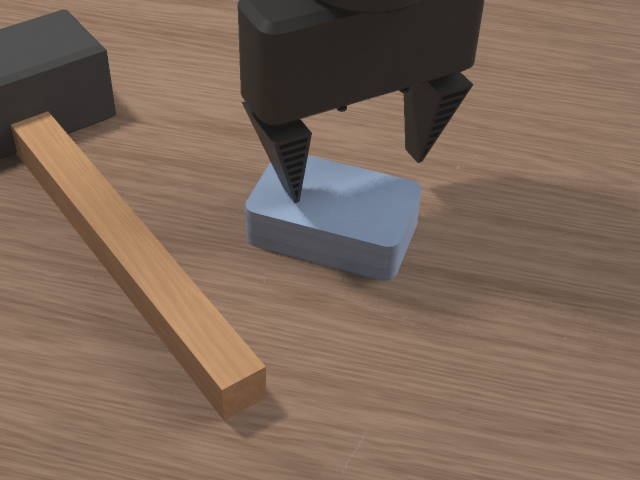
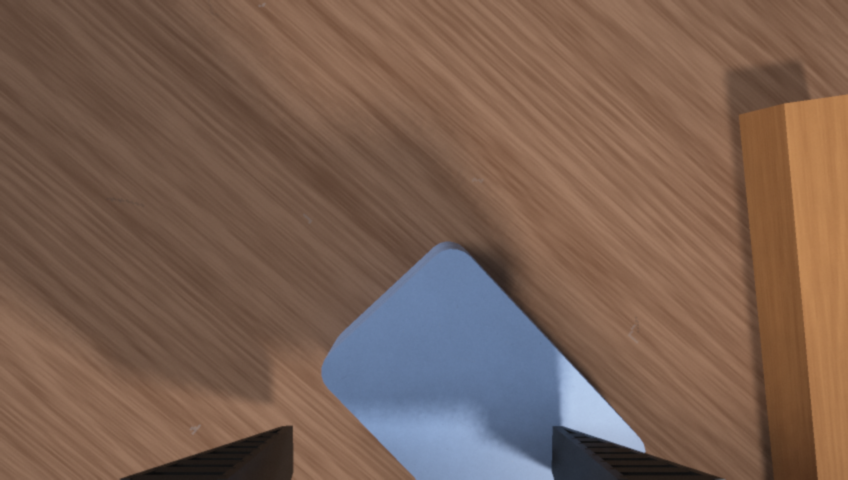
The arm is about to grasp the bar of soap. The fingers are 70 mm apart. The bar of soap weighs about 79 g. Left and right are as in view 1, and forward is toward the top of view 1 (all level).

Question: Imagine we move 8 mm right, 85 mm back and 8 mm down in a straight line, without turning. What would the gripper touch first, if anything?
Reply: The bar of soap
